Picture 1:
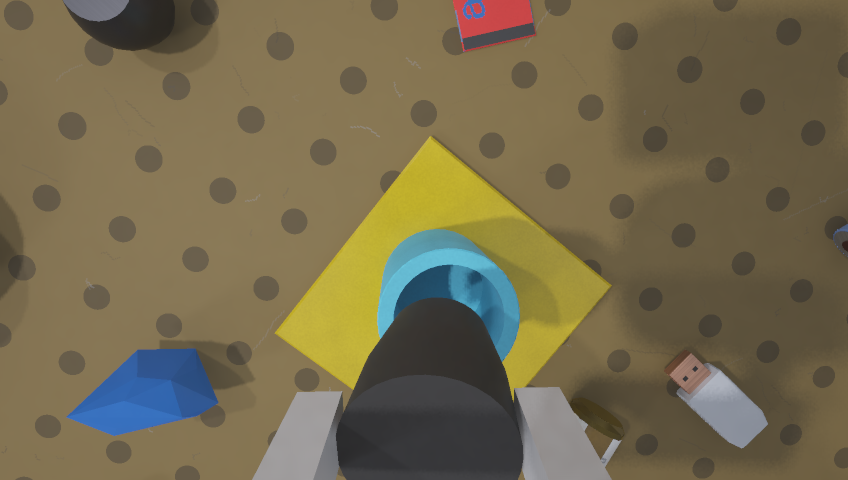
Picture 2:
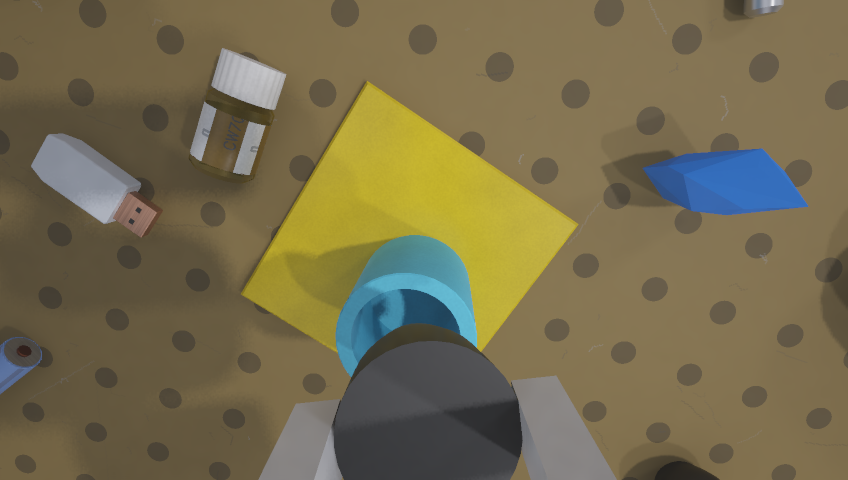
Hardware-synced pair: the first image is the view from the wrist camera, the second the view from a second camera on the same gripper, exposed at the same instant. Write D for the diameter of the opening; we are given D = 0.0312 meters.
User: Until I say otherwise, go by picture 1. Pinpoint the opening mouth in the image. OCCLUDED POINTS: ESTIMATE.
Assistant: (449, 319)
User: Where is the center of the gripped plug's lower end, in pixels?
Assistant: (438, 342)
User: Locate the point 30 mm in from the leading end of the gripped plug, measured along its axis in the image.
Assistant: (430, 431)
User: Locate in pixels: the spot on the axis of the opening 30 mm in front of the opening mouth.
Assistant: (463, 361)
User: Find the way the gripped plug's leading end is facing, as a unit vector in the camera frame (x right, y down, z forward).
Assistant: [0.08, -0.34, 0.94]
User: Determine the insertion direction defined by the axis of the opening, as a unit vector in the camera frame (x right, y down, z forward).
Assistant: [-0.05, -0.14, 0.99]
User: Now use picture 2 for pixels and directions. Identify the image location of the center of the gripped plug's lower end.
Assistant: (417, 372)
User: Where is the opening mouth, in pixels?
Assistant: (405, 341)
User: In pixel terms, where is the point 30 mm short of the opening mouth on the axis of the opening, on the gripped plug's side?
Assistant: (394, 401)
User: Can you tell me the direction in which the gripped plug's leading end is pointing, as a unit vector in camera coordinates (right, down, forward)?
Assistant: [-0.07, -0.03, 1.00]
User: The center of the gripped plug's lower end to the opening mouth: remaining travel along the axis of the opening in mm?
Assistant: 18.0 mm
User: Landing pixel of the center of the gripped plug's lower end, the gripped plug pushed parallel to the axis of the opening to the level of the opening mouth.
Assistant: (421, 339)
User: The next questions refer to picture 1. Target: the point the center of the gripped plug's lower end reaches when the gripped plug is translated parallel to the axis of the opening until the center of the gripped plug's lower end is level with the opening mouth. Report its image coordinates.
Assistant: (433, 319)
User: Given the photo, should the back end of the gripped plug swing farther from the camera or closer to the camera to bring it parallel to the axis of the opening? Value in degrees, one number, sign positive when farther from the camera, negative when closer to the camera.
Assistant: -9
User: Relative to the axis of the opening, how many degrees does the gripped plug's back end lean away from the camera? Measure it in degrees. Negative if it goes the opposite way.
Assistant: +9
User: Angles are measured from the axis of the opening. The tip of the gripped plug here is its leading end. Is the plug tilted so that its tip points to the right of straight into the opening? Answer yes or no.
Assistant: yes
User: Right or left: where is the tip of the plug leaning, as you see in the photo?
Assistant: right
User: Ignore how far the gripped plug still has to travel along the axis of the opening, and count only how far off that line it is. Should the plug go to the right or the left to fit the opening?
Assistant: It should go to the right.
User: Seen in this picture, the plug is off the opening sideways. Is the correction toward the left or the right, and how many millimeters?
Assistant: Toward the right, 4.3 mm
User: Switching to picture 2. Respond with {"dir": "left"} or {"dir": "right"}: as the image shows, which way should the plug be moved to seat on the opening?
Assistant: {"dir": "left"}
